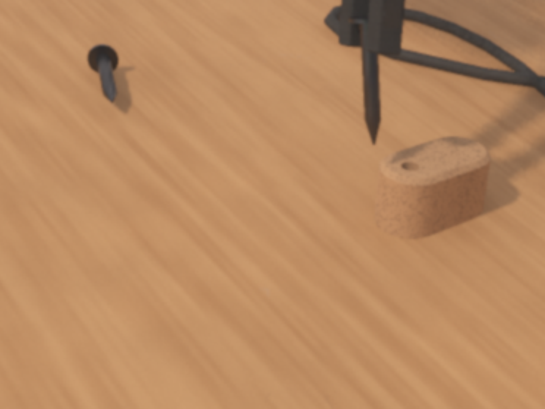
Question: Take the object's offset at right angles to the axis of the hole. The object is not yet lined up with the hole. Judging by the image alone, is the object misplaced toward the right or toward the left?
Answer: Toward the left
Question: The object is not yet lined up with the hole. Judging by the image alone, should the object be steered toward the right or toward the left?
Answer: Toward the right
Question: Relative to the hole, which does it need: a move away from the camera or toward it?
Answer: away
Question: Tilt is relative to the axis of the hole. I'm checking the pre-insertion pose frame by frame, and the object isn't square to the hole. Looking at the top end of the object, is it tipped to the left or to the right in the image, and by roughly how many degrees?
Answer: To the left, about 7°
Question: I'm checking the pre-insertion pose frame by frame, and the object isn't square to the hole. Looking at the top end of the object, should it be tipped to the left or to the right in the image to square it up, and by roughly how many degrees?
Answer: To the right, about 7°
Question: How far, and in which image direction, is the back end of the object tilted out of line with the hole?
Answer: 7° to the left
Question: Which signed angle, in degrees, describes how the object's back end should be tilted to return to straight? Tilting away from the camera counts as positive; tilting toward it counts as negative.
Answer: -15°
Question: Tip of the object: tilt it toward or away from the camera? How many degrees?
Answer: Away, 15°
